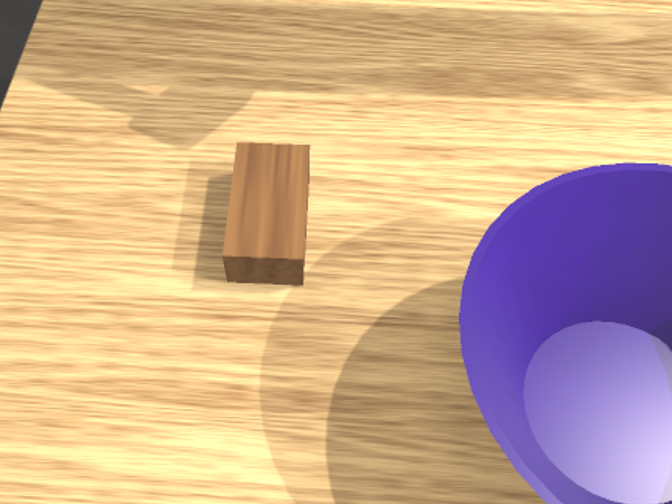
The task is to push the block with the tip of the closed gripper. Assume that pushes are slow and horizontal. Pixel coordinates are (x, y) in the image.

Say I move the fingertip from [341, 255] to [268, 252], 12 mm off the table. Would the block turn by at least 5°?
Yes.
